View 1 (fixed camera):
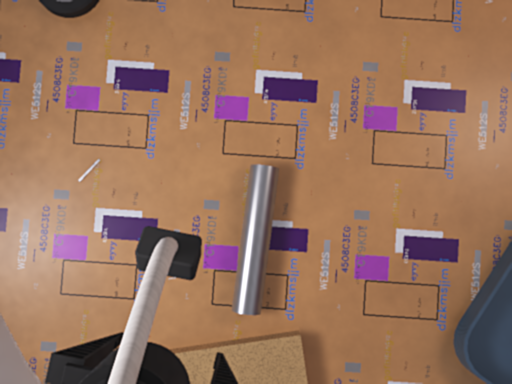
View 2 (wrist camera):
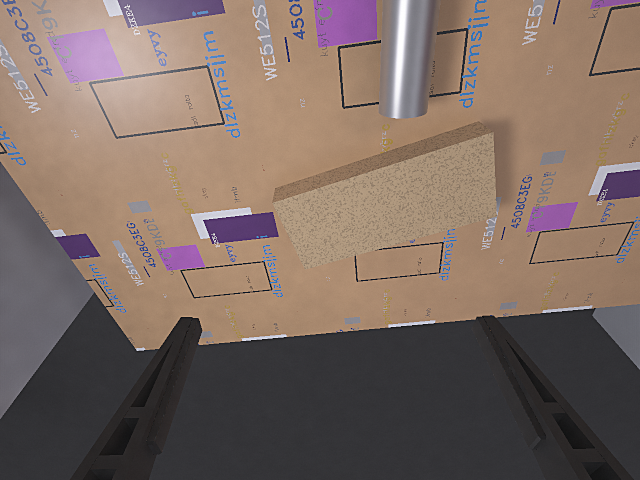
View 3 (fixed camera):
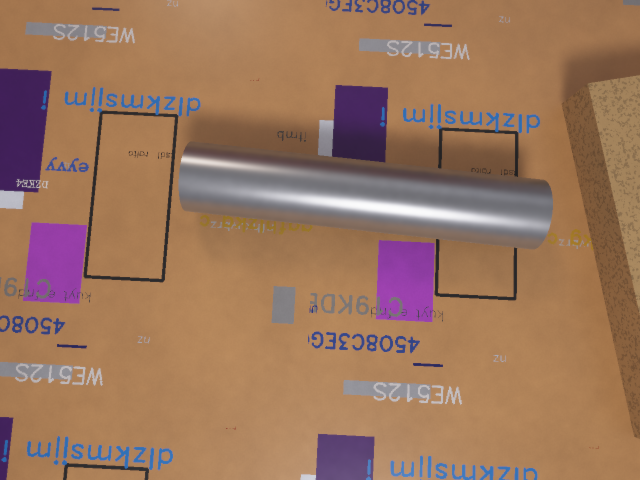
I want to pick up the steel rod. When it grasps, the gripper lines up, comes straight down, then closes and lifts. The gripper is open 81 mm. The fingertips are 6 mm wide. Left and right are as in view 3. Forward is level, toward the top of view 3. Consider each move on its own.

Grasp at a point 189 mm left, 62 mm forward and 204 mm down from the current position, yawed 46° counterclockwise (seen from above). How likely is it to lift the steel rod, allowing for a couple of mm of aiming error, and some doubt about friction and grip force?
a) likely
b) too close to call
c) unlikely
c

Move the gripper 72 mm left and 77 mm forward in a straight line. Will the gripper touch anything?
No.

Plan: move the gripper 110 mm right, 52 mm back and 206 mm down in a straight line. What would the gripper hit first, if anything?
The box

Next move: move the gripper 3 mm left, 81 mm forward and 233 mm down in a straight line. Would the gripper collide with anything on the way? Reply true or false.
true
